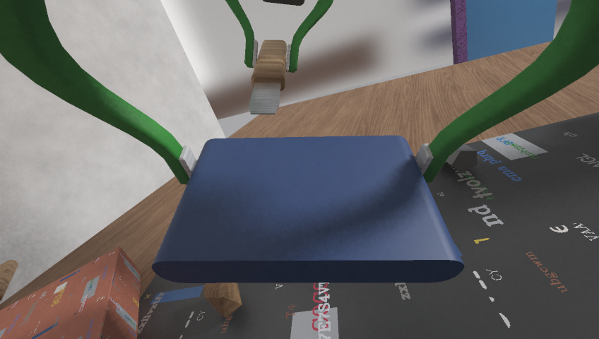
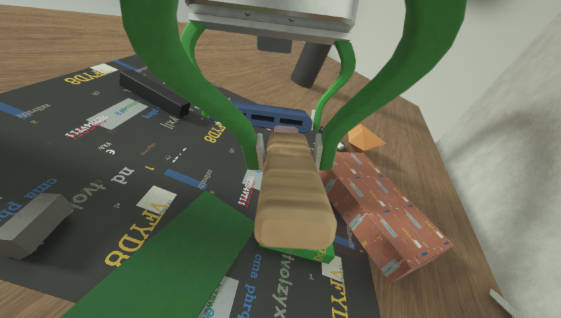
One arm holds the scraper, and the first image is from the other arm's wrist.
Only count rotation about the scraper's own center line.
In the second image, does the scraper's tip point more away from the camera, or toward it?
away
